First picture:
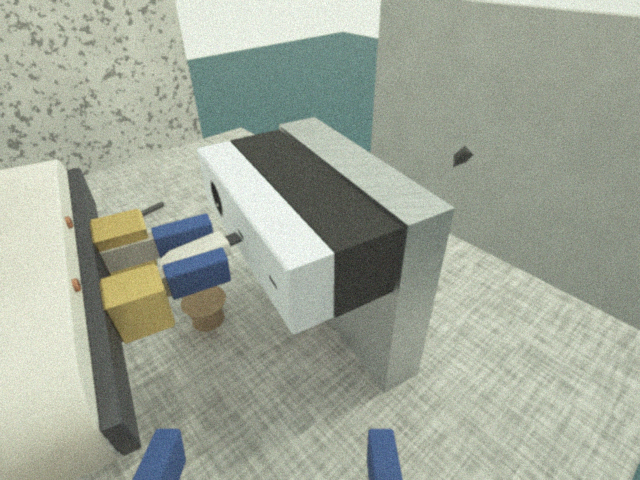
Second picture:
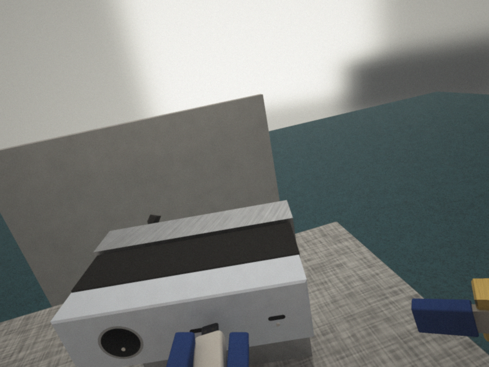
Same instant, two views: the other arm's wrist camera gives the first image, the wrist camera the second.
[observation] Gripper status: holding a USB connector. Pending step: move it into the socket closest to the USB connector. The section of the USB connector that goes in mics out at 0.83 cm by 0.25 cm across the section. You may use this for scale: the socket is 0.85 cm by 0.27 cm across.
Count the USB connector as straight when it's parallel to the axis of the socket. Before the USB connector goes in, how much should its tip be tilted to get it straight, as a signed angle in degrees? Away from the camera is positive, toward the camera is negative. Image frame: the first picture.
-2.0°
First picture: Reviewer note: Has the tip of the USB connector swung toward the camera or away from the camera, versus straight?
The tip has swung 2.0° away from the camera.
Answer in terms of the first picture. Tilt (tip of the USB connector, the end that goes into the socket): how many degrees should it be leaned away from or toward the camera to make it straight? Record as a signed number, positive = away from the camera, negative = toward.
-2.0°
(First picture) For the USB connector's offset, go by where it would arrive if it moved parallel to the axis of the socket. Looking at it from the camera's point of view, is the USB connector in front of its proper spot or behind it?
front
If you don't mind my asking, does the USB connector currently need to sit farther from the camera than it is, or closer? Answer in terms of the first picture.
farther
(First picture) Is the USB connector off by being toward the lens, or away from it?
Toward the lens, 8.7 mm.
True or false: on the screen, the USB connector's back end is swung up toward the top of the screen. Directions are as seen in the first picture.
False
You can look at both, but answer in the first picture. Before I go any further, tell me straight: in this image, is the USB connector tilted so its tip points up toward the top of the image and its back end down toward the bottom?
Yes
